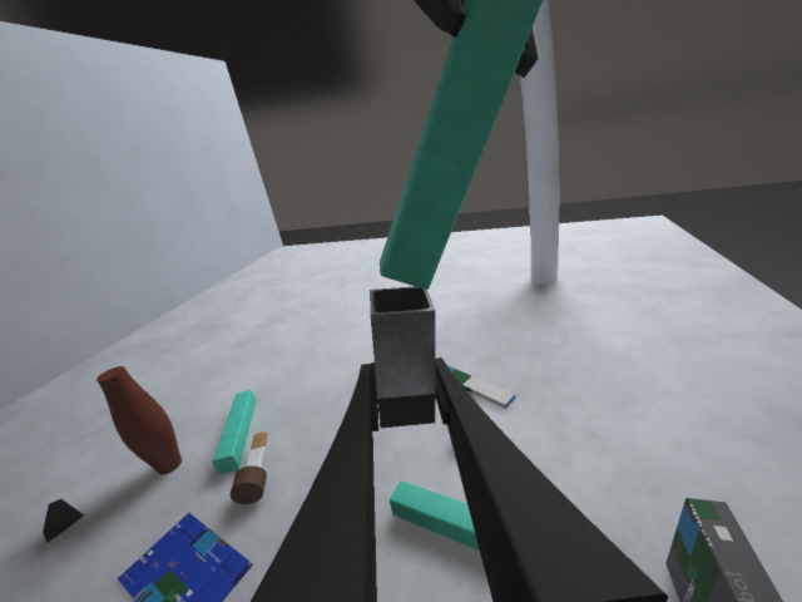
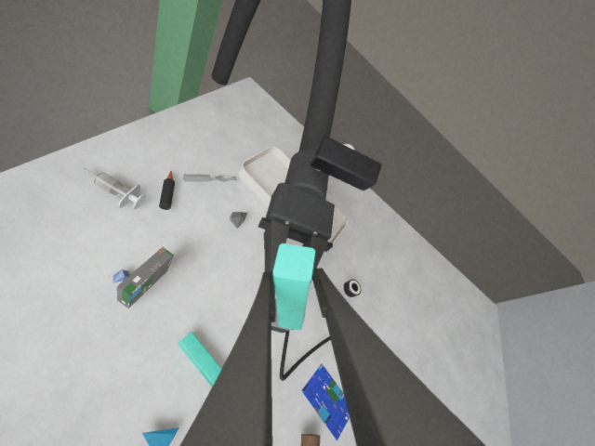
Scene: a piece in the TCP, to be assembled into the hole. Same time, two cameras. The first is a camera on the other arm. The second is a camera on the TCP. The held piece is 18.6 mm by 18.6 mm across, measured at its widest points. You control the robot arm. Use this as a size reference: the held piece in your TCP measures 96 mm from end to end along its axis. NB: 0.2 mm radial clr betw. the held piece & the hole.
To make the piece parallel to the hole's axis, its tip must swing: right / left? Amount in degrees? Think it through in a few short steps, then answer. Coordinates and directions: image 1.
Tip at x=403, y=275
50 mm back along its center line: x=453, y=136
If it were straight, that would be at x=397, y=126
The difference has a component of 56.7 px right
At about 3.12 px/mm, that's 56.7 / 3.12 = 18.2 mm
Its back end leans asin(18.2 / 50) = 21° that way, so its tip points left
Final answer: 21 degrees right
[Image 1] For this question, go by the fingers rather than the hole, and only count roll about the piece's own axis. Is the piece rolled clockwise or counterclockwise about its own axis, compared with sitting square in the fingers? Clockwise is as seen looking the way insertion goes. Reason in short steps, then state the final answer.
Across its tip, its midline runs from x=379, y=268 to x=425, y=282
Square in the fingers, that would run from x=380, y=270 to x=424, y=279
So it's rolled about 15° clockwise
Final answer: Clockwise
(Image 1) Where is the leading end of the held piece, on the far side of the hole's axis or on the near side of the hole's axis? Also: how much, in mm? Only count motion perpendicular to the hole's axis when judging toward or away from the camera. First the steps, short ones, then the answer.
Image 1: tip at x=403, y=275, hole at x=400, y=299
Image 2: tip at x=292, y=316, hole at x=294, y=306
Let g be the gap along the axis, d the offset away from image 1's camera, and s the offset to the right in image 1
s ≈ 1.4 mm
In image 1 it looks 9.0 mm out along the axis: 0.91 g + 0.42 d = 9.0
In image 2 it looks -5.9 mm out along the axis: 0.46 g - 0.68 d - 0.57 s = -5.9
Solving: g = 4.9 mm, d = 10.8 mm
Final answer: 10.8 mm to the far side
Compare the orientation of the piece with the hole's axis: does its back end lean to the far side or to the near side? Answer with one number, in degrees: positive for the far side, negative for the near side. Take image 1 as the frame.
3
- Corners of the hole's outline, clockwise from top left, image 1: x=373, y=290, x=422, y=287, x=431, y=308, x=374, y=313
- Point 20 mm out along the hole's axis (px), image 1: x=397, y=244
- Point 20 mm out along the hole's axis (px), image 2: x=304, y=299
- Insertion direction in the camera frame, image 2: [-0.40, 0.50, 0.77]
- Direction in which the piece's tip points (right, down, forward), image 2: [-0.03, 0.57, 0.82]
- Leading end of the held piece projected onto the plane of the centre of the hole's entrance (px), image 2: x=289, y=318
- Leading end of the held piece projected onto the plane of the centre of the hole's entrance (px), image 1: x=403, y=287
